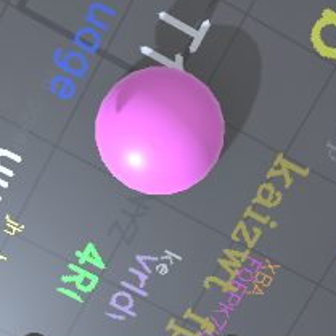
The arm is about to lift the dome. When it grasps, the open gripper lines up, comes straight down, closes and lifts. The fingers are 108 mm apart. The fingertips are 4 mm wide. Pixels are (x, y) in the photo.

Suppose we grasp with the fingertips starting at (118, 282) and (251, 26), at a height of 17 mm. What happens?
It slips out of the fingers as they lift.
